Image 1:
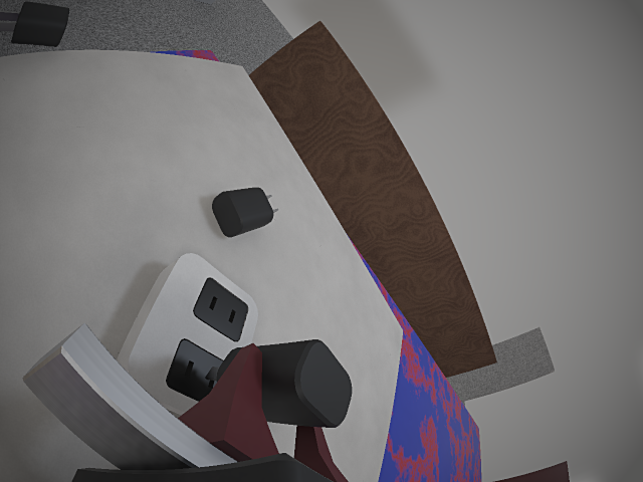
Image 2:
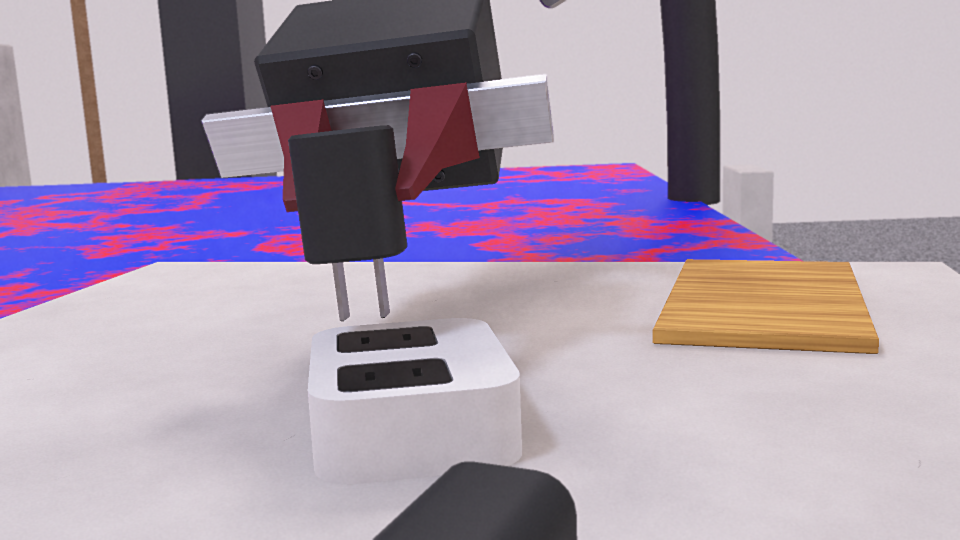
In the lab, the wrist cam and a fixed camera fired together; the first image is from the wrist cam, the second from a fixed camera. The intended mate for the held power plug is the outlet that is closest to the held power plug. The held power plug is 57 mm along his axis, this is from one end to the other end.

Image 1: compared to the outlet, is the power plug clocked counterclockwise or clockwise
clockwise
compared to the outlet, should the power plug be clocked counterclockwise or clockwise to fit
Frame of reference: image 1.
counterclockwise
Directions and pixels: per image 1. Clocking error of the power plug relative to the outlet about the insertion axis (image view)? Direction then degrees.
CW 17 deg
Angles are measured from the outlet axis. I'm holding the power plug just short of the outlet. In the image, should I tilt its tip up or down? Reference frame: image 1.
Down
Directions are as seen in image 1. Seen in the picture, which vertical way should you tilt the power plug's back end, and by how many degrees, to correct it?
Up, 4°
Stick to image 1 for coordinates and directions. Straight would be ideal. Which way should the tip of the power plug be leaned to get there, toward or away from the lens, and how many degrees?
Away from the lens, 2°
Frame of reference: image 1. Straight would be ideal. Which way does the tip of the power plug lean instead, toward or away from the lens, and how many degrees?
Toward the lens, 2°
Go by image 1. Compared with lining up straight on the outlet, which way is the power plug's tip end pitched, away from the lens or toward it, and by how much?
Toward the lens, 2°
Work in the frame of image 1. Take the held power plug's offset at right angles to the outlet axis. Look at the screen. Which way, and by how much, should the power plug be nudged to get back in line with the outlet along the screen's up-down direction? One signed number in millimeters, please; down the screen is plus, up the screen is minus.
-3.8 mm
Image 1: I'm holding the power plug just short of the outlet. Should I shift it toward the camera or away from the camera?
I should shift it toward the camera.
